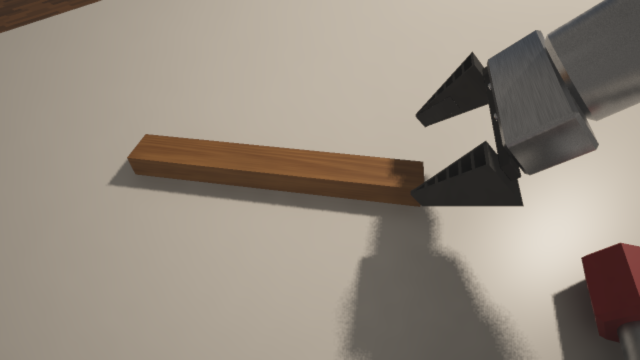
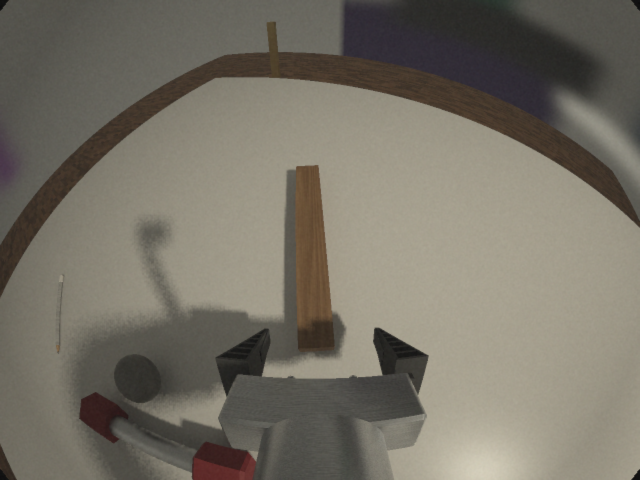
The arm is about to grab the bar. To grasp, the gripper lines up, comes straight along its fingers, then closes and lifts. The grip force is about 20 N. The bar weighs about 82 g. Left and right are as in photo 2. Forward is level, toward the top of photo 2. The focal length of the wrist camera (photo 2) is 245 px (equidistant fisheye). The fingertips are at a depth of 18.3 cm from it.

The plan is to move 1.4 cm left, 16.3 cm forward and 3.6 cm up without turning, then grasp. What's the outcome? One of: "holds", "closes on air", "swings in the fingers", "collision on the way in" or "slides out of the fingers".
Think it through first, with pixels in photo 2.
Open fingertips: (268, 166) and (347, 164)
Their height above the table: 6.9 cm
Way in: clear.
Between the pads: nothing. They close 6.5 cm short of it.
Answer: closes on air

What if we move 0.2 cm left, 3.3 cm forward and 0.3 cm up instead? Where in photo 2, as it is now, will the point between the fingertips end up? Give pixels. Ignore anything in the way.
(318, 297)

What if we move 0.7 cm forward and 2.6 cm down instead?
(321, 335)

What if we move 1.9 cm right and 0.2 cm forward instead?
(345, 334)

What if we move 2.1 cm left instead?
(295, 336)

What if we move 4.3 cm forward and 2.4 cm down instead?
(321, 297)
